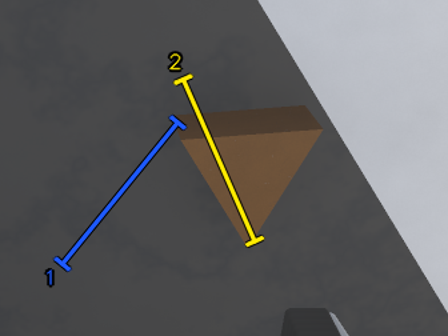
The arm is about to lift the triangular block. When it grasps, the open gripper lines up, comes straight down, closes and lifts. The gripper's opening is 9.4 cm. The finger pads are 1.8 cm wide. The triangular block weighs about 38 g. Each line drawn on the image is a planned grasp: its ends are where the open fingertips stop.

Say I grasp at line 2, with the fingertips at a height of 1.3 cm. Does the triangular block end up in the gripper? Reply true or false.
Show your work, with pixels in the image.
Open fingertips: (183, 79) and (254, 241)
Way in: clear.
The fingers overlap it by 1.0 cm from their tips.
Width at the pads: 6.6 cm
Once gripped, the pads press on it head-on.
Weight: about 38 g
Center of mass: (243, 160), 1.2 cm horizontally from the middle of where it's gripped
The pads can hold that.
Answer: true
